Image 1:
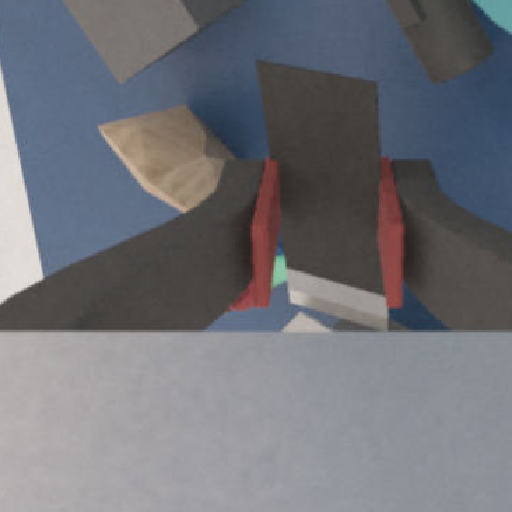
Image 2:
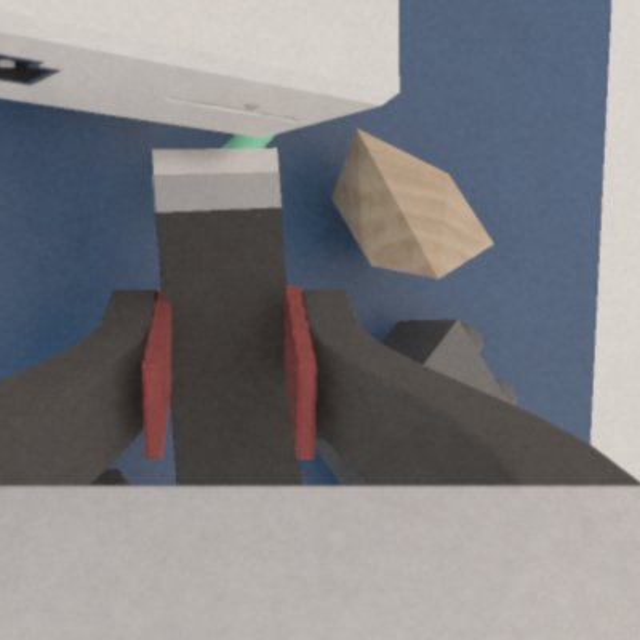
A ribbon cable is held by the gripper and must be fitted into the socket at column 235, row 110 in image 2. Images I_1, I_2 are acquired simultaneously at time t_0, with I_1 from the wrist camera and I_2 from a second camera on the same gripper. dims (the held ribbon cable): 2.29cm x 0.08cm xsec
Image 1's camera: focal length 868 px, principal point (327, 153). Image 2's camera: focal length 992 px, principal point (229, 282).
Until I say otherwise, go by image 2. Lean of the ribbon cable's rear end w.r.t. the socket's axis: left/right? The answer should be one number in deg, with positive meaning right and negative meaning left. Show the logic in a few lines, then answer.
Leading end at (215, 149)
50 mm back along its center line: (238, 451)
If it were straight, that would be at (215, 454)
The difference has a component of 23.9 px right
At about 6.11 px/mm, that's 23.9 / 6.11 = 3.9 mm
Its rear end leans asin(3.9 / 50) = 4° that way, so its leading end points left
Answer: 4

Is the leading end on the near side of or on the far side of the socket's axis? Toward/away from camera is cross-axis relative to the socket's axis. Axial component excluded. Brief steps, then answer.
Image 2: leading end at (215, 149), socket at (235, 110)
Image 1: leading end at (339, 315), socket at (323, 393)
Let g be the gap along the axis, d the offset away from image 2's camera, and s the offset to the right in image 2
s ≈ -3.1 mm
In image 2 it looks 6.4 mm out along the axis: 0.97 g + 0.23 d = 6.4
In image 1 it looks 15.7 mm out along the axis: 0.58 g + 0.81 d + 0.01 s = 15.7
Solving: g = 2.4 mm, d = 17.7 mm
Answer: far side

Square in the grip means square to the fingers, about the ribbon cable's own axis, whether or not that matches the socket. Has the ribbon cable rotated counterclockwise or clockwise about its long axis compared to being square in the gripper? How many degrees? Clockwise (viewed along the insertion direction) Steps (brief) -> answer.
Across its leading end, its midline runs from (152, 150) to (274, 148)
Square in the fingers, that would run from (147, 154) to (283, 144)
So it's rolled about 26° clockwise
Answer: 26° clockwise

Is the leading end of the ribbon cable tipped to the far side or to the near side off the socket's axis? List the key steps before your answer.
If it were straight, the ribbon cable would be seen about 79° from end-on
It's seen about 82° from end-on
Its rear end leans 82 - 79 = 3° to the far side, so its leading end points to the near side
Answer: near side

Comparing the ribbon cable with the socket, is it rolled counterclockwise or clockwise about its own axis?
counterclockwise

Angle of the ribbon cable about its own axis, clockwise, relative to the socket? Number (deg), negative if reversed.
-10

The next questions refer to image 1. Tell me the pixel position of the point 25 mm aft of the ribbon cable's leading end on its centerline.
(329, 224)

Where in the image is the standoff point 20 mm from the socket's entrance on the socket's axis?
(323, 327)

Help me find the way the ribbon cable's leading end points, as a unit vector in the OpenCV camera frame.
[0.08, 0.81, 0.58]

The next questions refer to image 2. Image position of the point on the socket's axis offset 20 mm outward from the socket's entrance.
(235, 244)

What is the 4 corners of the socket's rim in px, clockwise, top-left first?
(164, 99), (170, 97), (300, 119), (293, 121)

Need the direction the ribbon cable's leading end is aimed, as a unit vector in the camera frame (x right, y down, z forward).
[-0.08, -1.00, 0.00]

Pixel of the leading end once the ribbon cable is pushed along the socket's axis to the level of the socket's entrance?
(215, 134)

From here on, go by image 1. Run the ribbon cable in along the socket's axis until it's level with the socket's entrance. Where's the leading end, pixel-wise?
(339, 323)
